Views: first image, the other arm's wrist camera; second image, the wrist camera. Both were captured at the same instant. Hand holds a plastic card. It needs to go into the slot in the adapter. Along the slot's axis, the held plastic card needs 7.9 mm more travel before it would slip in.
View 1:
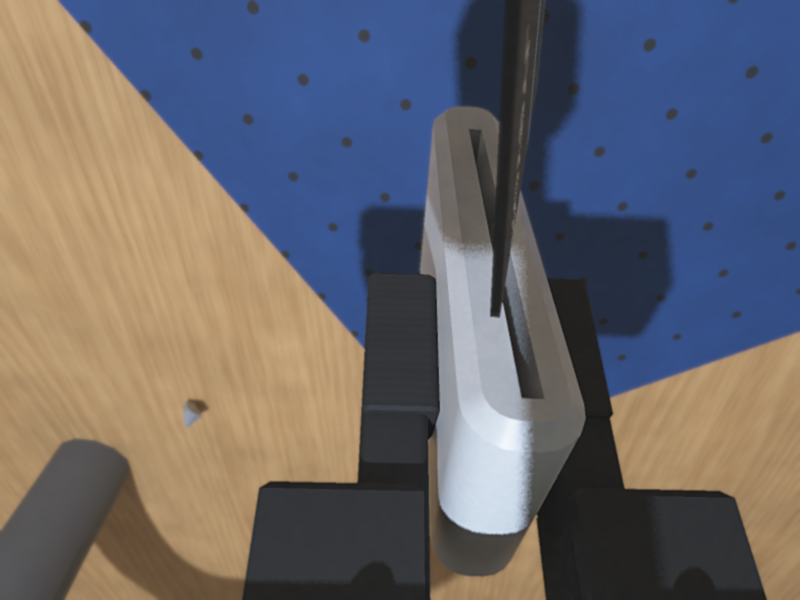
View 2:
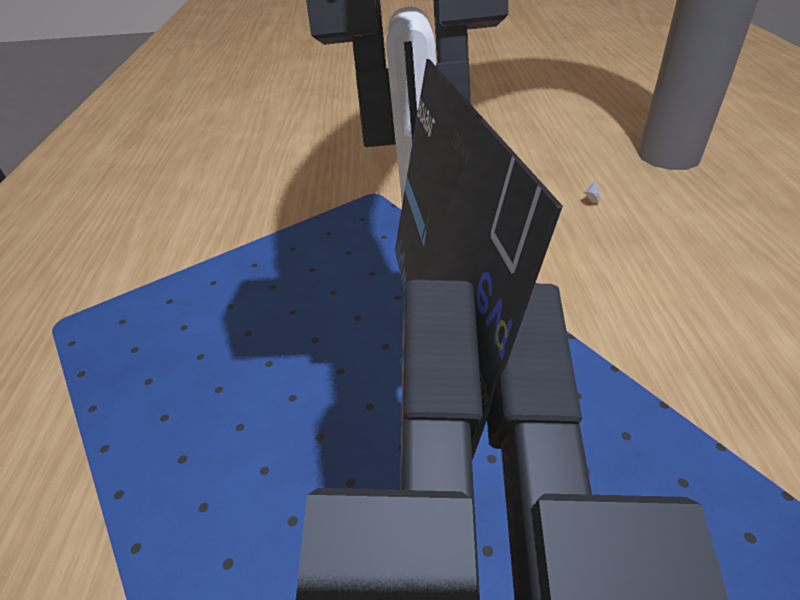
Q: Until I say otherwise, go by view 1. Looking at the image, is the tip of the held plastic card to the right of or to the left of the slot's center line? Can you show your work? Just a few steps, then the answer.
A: Tip at [520, 167], slot at [495, 225]
Gap along the axis ≈ 7.9 mm
Pushed straight in, it lands at [508, 218]
Its miss has a component of 11.0 px to the right
Scale that way ≈ 7.47 px/mm
Offset = 11.0 / 7.47 = 1.5 mm
So: right
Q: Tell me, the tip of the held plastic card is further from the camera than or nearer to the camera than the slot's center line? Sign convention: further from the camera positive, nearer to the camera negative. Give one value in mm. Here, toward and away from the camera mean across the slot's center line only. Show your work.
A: View 1: tip at [520, 167], slot at [495, 225]
View 2: tip at [410, 164], slot at [416, 148]
Let g be the gap along the axis, d the offset away from view 1's camera, and s the offset to the right in view 1
s ≈ 1.5 mm
In view 1 it looks 7.7 mm out along the axis: 0.82 g + 0.58 d - 0.01 s = 7.7
In view 2 it looks 4.1 mm out along the axis: 0.31 g + 0.92 d - 0.24 s = 4.1
Solving: g = 7.9 mm, d = 2.2 mm
So: 2.2
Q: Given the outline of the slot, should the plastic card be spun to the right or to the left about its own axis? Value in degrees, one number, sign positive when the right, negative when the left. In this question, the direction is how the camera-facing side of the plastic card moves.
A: 14
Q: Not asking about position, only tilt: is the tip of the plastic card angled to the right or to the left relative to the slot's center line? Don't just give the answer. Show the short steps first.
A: Tip at [520, 167]
10 mm back along its center line: [527, 87]
If it were straight, that would be at [538, 87]
The difference has a component of 11.5 px to the left
At about 9.03 px/mm, that's 11.5 / 9.03 = 1.3 mm
Its back end leans asin(1.3 / 10) = 7° that way, so its tip points to the right
So: right
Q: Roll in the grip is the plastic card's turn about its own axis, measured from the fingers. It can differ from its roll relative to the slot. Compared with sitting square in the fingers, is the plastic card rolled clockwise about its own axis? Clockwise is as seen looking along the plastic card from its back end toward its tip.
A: yes
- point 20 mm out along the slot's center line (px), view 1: [527, 73]
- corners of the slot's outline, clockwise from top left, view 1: [468, 129], [481, 129], [544, 397], [521, 397]
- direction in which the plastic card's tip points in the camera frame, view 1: [0.09, 0.72, 0.69]
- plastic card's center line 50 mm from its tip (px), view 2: [446, 255]
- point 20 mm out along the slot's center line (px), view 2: [418, 173]
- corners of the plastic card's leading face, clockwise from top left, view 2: [425, 64], [428, 64], [398, 245], [395, 245]
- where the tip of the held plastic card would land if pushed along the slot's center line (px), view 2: [409, 154]
